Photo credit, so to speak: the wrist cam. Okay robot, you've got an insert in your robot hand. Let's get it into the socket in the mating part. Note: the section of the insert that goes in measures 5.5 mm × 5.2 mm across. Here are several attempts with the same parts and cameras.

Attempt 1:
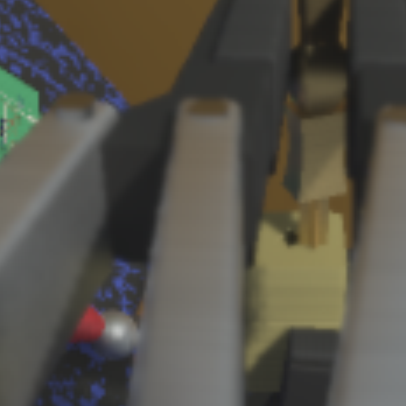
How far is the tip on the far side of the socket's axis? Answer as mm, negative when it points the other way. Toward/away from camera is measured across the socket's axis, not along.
-1.3
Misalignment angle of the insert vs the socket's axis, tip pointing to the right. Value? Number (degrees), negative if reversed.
0
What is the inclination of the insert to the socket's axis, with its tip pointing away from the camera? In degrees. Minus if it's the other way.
0
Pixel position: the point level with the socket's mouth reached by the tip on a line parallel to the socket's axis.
(312, 242)
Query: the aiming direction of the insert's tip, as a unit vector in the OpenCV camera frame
[-0.04, 0.95, 0.32]

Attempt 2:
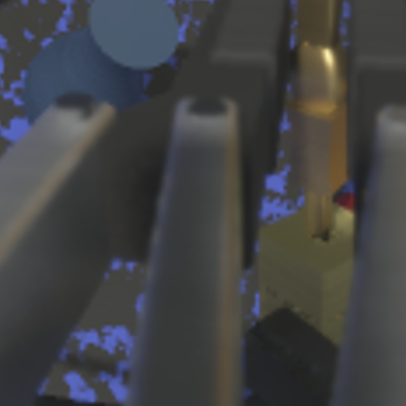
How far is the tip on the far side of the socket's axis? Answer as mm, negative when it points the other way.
-4.1
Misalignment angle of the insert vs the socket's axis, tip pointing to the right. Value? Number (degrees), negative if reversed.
+1
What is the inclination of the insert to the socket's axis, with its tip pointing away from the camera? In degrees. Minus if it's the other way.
+5
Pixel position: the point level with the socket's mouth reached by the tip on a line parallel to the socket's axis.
(317, 244)
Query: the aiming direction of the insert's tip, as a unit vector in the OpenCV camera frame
[-0.01, 0.90, 0.43]

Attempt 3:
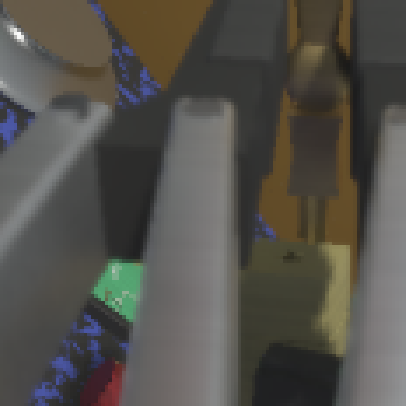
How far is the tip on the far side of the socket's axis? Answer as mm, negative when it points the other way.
+1.6
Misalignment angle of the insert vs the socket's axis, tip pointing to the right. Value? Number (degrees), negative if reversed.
-1
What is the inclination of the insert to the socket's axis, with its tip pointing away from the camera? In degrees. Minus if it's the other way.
+17
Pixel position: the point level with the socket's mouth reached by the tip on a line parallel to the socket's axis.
(313, 254)
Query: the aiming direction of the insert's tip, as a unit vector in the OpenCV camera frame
[-0.03, 0.94, 0.35]

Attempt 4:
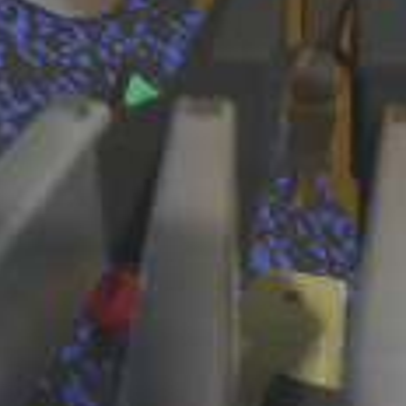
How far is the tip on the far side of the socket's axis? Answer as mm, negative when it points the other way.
+1.2
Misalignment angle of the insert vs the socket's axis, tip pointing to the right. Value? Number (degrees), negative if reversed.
-3
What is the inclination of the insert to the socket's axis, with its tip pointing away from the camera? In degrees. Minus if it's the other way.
+21
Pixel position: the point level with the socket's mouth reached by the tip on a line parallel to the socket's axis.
(297, 293)
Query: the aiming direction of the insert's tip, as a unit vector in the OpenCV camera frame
[-0.10, 0.79, 0.61]

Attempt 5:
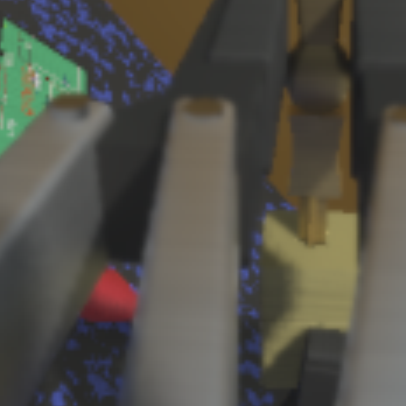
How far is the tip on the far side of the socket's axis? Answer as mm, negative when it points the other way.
0.0
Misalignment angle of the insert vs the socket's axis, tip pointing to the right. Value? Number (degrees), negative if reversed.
0
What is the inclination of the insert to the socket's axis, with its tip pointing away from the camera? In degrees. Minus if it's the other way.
0
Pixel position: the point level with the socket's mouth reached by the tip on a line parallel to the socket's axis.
(313, 239)
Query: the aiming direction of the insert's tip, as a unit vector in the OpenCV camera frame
[-0.03, 0.94, 0.35]

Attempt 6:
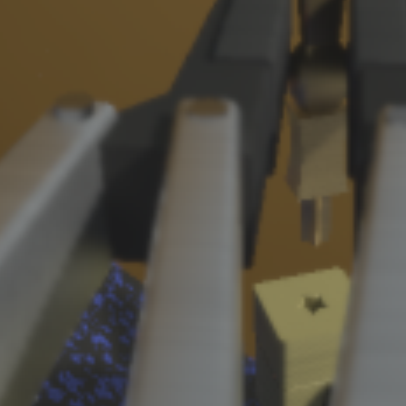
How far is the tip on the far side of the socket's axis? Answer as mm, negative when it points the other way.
+0.1
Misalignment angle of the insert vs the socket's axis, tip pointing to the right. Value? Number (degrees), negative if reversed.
0
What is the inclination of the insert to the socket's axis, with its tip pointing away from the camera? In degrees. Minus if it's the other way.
0
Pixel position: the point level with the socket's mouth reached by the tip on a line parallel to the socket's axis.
(312, 302)
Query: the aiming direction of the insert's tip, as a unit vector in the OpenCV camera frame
[-0.03, 0.94, 0.35]

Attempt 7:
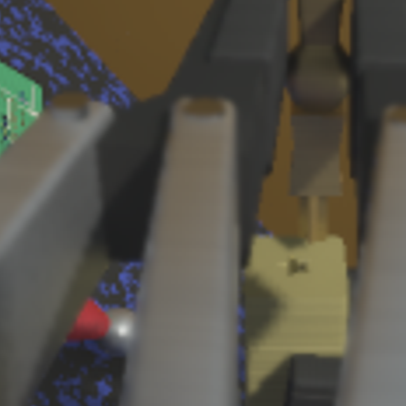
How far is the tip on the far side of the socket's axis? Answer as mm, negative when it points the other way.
+3.3
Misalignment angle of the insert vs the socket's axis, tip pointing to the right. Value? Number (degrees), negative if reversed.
0
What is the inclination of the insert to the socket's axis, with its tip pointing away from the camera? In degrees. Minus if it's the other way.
+1
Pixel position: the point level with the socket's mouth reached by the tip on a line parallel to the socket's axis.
(313, 255)
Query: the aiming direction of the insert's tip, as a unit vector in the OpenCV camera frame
[-0.03, 0.93, 0.36]

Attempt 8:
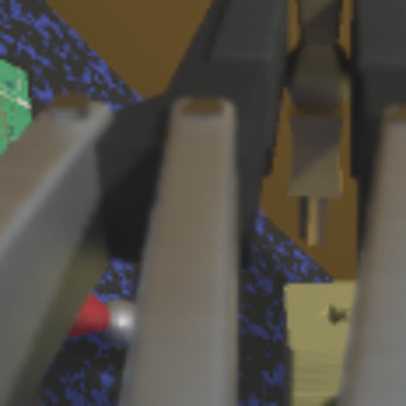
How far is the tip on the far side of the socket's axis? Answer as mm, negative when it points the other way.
+3.0
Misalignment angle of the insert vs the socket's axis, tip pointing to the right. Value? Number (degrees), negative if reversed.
+1
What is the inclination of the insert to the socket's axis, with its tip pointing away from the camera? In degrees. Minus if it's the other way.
-4
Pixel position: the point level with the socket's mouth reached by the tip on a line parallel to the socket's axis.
(310, 302)
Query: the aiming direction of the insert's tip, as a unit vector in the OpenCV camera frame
[-0.03, 0.94, 0.35]
